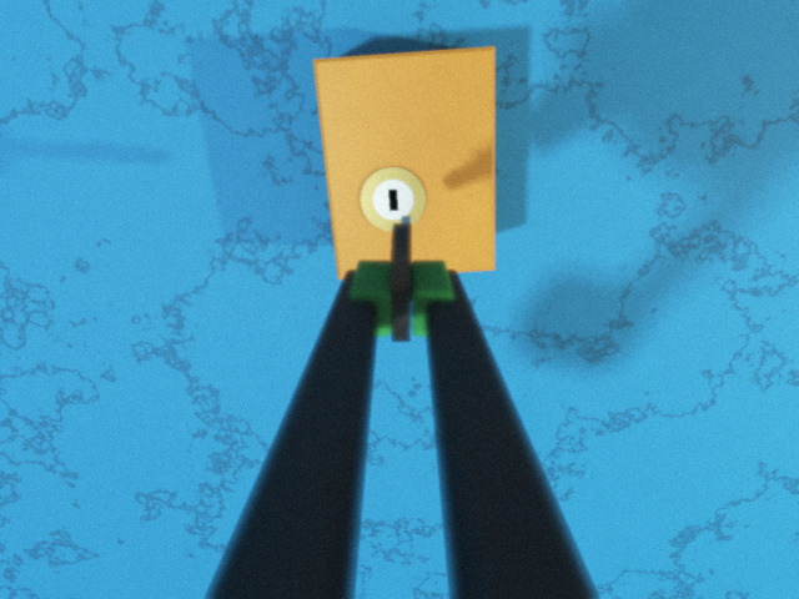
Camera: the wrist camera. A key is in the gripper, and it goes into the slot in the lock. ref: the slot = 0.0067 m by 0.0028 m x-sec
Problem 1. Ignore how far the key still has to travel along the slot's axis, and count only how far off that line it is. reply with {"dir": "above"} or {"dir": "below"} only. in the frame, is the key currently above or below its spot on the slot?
{"dir": "above"}
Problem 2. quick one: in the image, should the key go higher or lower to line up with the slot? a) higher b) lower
b
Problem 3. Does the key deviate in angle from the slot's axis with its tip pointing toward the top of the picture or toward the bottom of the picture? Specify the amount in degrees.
up, 1 degree
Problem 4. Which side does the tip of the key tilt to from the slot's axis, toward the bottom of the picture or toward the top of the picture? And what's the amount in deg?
up, 1 degree
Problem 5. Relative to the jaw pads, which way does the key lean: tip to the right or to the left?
right
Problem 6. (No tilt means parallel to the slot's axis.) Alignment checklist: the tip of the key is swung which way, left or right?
right
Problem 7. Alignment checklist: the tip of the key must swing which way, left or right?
left
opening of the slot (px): x=393, y=200
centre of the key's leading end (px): x=406, y=218
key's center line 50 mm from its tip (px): x=400, y=295
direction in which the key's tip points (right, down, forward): [0.03, -0.40, 0.92]
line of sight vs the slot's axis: 12 degrees
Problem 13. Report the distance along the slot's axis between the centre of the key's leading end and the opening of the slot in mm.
Unclear from nearly end-on: probably 24 to 41 mm. A look from the side would settle it.
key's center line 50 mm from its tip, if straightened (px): x=408, y=289
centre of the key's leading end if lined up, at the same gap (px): x=391, y=221
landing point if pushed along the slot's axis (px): x=405, y=197
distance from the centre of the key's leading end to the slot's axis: 3.7 mm
